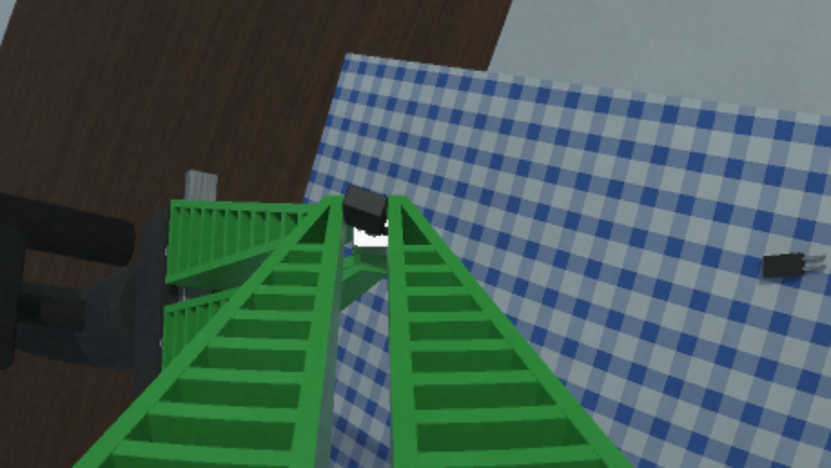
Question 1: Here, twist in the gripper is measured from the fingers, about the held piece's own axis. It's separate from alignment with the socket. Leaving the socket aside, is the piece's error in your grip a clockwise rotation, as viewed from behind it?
Yes

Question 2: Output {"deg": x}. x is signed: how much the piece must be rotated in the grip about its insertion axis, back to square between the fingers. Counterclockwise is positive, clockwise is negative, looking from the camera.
{"deg": 20}

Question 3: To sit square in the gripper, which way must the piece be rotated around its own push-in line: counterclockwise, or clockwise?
It must be rotated counterclockwise, by 20 degrees.

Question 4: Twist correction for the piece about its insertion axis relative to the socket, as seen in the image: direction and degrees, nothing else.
counterclockwise 20°

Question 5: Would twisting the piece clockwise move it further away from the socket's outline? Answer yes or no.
Yes

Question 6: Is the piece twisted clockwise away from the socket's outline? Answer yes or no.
Yes

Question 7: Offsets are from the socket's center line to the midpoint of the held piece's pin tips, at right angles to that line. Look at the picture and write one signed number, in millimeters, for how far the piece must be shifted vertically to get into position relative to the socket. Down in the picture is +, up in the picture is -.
-3 mm

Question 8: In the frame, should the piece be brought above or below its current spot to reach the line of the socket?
Above

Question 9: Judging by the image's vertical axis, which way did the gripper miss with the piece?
Down

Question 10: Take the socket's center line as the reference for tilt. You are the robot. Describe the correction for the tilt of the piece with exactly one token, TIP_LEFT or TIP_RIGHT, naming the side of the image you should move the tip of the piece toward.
TIP_LEFT

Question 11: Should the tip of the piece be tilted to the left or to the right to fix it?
The tip should be tilted to the left.

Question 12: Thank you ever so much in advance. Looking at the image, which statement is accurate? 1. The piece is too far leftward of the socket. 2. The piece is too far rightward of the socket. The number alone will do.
1
